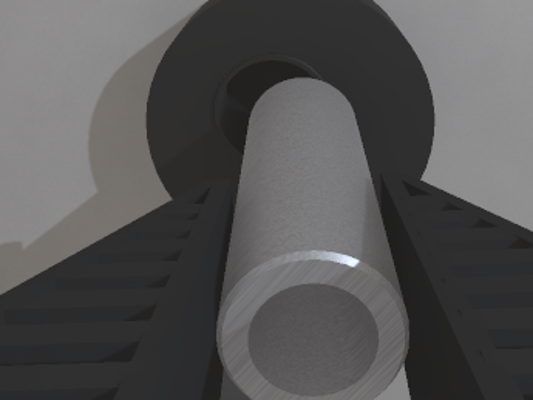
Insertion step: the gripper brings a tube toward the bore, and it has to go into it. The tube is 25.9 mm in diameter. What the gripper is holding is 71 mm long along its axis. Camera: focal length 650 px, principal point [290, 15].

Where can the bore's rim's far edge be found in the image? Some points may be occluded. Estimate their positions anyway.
[272, 163]
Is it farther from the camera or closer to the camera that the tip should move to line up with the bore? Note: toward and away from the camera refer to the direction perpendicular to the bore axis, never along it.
Closer
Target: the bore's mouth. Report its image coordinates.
[272, 112]
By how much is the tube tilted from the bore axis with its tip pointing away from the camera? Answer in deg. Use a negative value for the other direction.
-1
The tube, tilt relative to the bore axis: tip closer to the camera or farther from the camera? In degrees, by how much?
Closer, 1°
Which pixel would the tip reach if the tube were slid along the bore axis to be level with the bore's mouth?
[302, 126]
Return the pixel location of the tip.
[302, 129]
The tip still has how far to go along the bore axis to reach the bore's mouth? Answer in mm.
1.8 mm
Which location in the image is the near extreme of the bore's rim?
[273, 60]
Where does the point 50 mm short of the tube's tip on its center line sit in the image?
[308, 249]
